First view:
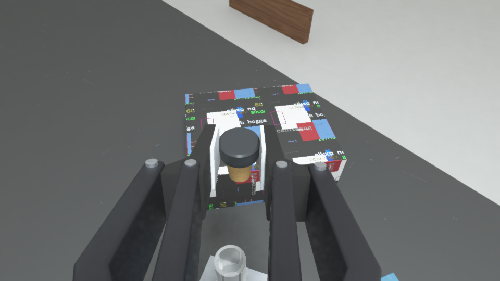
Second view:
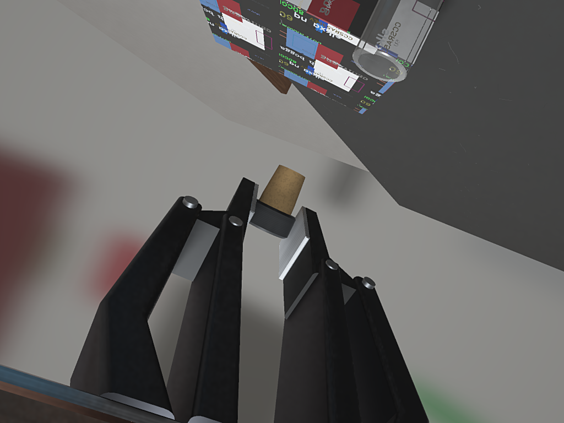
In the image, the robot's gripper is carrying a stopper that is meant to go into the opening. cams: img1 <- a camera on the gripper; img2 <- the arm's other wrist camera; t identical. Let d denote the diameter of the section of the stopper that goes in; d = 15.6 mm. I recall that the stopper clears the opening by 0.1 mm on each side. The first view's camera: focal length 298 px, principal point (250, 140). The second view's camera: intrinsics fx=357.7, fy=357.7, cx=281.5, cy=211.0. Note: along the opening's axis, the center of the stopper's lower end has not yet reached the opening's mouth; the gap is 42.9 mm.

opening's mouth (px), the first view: (230, 260)
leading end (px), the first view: (239, 173)
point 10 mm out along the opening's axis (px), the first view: (229, 253)
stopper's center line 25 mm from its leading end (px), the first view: (239, 145)
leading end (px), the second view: (292, 171)
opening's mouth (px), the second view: (378, 66)
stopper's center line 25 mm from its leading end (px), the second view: (267, 221)
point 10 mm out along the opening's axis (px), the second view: (365, 92)
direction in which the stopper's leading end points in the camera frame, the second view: [0.43, -0.90, -0.03]
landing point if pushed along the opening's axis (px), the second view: (334, 83)
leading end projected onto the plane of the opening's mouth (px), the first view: (240, 210)
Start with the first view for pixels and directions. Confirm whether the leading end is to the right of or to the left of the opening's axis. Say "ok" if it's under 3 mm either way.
right
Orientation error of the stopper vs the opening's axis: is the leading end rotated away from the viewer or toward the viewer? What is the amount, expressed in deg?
0 deg
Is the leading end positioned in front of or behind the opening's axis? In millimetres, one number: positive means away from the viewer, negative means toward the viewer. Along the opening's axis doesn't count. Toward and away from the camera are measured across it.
34
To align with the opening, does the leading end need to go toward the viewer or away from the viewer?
toward
